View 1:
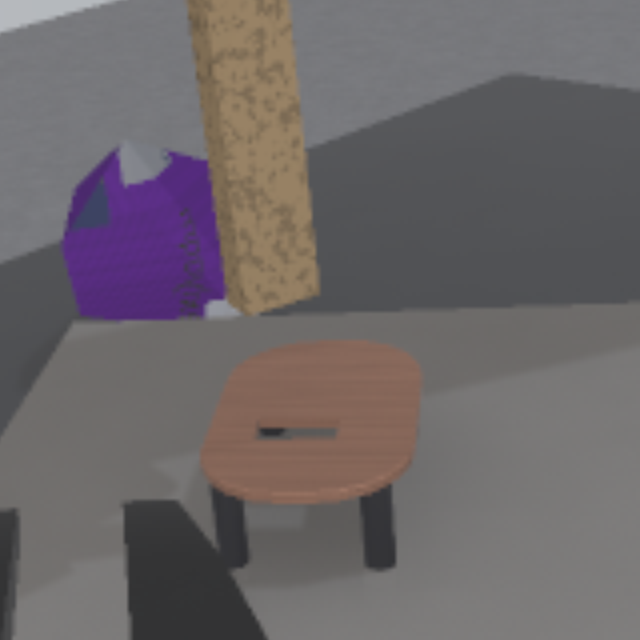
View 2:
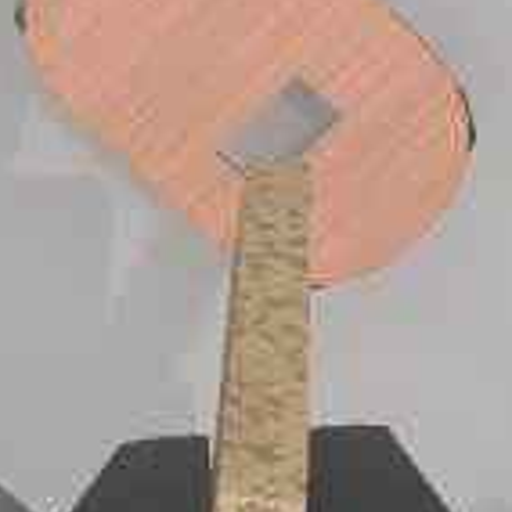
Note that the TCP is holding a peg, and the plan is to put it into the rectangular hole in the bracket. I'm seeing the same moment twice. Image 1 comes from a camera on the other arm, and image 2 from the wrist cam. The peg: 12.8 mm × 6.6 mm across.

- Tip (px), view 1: (273, 300)
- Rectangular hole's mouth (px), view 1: (297, 428)
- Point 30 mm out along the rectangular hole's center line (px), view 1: (280, 256)
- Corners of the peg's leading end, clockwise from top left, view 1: (227, 305), (299, 283), (320, 294), (246, 317)
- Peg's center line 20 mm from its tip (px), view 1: (258, 177)
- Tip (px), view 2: (271, 214)
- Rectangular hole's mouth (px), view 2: (279, 134)
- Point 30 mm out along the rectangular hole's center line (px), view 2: (279, 224)
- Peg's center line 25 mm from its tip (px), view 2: (266, 307)
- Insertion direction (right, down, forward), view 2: [-0.02, -0.36, 0.93]
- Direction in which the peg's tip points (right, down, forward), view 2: [0.00, -0.37, 0.93]
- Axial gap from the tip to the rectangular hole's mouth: 23 mm
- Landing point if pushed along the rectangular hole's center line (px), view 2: (272, 146)
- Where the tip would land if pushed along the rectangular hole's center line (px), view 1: (286, 429)
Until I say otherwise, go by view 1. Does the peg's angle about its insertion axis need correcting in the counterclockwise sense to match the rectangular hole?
No.
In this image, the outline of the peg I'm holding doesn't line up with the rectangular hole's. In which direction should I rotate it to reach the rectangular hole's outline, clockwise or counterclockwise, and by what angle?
Clockwise, 36°.
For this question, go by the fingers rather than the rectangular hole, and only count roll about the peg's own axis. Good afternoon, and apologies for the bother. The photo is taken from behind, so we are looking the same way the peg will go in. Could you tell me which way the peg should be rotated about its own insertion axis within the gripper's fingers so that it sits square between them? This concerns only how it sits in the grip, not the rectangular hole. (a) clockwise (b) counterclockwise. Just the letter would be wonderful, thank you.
b
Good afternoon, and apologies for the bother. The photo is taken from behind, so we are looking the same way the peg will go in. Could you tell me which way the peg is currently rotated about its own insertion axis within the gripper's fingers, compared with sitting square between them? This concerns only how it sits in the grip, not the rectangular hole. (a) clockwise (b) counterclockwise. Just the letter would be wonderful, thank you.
a
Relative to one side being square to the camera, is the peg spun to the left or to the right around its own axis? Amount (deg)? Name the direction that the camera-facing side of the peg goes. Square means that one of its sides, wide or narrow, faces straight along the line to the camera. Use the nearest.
25 degrees right
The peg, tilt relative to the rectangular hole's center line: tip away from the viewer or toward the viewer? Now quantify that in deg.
1 degree toward
